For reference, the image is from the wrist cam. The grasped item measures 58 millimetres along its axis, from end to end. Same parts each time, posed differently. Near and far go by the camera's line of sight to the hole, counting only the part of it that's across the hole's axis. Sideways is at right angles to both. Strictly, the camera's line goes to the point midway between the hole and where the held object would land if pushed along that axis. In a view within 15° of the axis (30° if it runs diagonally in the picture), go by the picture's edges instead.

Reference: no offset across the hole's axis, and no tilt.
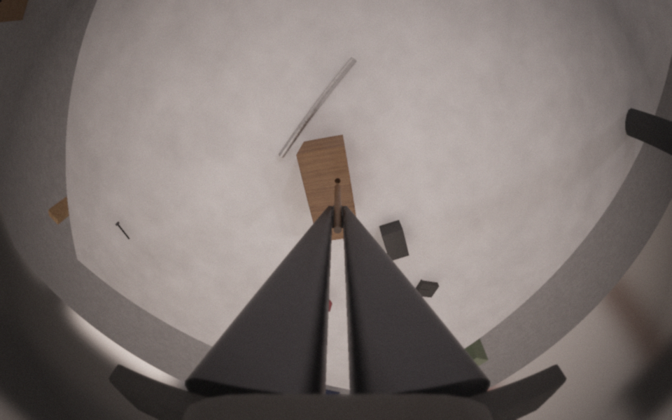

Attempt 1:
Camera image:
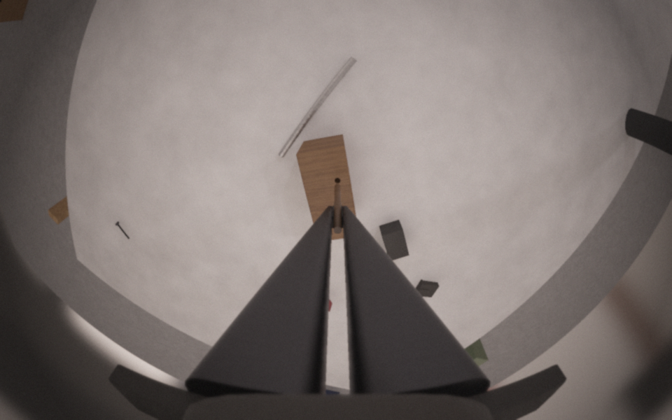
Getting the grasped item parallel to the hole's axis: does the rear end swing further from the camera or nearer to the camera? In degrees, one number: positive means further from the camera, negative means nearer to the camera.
-1
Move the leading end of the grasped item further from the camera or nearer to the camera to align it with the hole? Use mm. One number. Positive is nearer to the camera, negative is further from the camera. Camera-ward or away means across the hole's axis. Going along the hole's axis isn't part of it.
0.0
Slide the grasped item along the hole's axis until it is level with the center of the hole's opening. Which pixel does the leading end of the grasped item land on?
x=337, y=180

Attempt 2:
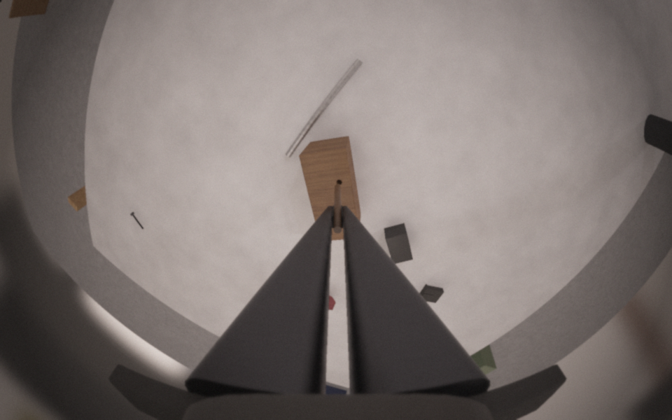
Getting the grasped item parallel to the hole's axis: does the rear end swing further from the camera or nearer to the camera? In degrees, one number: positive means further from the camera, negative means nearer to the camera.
2
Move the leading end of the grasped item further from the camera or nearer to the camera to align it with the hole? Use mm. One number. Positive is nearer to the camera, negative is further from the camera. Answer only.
-1.8
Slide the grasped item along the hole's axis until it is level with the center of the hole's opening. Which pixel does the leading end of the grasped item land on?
x=339, y=180

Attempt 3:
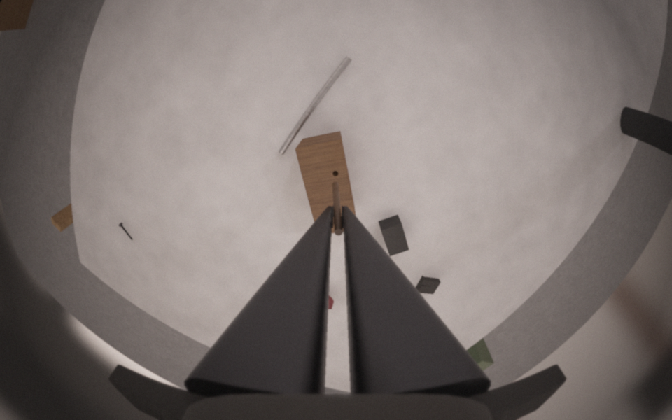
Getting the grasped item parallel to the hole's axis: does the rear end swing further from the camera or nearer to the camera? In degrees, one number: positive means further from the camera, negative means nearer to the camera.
-5
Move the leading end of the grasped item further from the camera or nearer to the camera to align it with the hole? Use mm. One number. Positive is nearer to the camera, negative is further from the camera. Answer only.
1.8
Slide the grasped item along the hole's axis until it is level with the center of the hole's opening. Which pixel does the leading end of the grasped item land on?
x=335, y=175

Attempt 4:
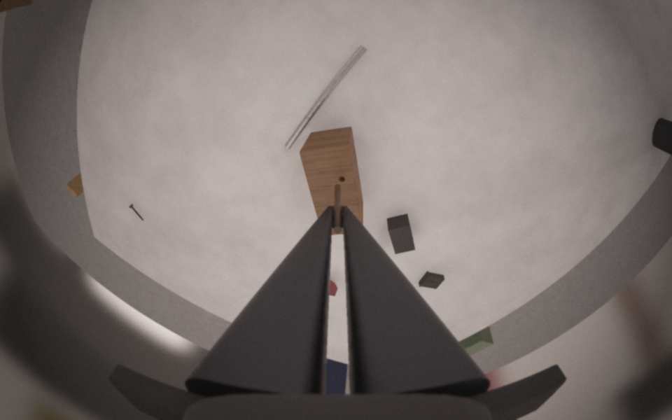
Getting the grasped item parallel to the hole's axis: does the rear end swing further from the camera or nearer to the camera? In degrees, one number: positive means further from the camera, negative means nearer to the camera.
8
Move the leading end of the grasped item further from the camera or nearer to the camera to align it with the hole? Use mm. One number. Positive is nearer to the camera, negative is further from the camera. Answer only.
2.8
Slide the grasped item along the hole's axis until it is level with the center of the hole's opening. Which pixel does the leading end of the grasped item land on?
x=338, y=181

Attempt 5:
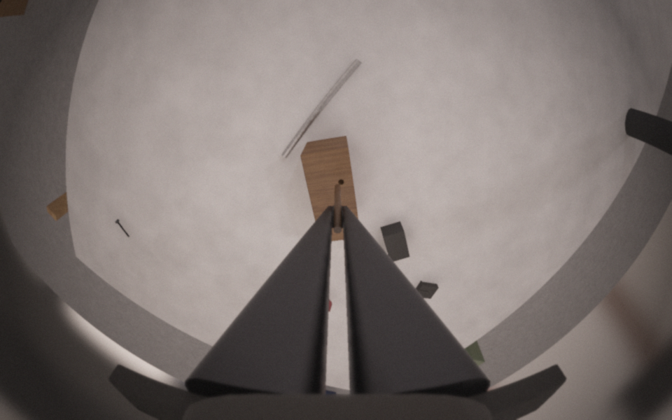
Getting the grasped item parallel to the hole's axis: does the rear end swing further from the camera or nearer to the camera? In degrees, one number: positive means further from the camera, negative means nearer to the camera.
0
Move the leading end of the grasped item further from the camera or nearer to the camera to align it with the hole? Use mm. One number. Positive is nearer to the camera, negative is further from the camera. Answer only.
-1.2
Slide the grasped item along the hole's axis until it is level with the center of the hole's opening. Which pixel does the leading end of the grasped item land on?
x=337, y=180

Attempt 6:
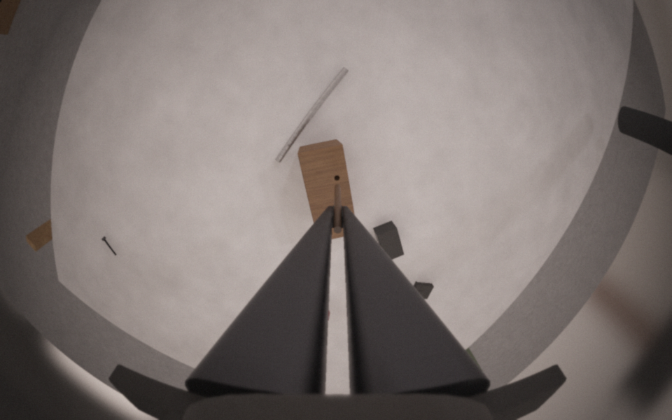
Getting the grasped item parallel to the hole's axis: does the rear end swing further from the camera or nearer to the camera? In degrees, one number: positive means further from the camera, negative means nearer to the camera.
-4
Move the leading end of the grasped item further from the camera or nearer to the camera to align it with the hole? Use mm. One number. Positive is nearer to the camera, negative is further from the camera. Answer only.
0.2
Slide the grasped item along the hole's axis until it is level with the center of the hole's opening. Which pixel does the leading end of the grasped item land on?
x=334, y=179

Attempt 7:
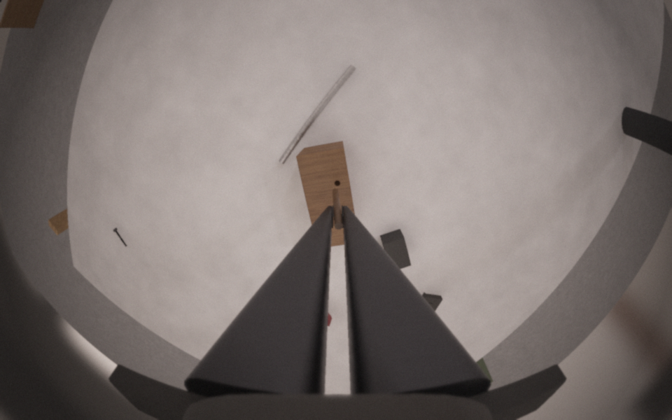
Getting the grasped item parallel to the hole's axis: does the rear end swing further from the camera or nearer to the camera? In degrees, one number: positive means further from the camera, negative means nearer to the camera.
0
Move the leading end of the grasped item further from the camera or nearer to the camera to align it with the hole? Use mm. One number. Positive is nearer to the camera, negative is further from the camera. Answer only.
3.5
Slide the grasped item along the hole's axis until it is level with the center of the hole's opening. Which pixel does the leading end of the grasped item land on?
x=335, y=187
